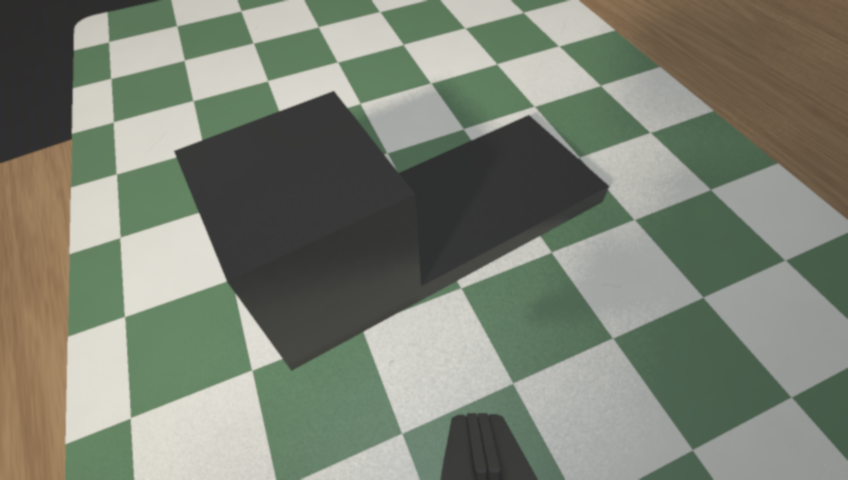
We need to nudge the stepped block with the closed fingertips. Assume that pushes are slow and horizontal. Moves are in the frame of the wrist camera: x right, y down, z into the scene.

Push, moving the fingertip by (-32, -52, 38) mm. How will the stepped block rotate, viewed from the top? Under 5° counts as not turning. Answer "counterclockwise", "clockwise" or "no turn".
no turn

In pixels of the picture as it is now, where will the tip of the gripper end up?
(365, 220)

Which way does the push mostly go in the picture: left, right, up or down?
up

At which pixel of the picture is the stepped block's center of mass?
(357, 224)
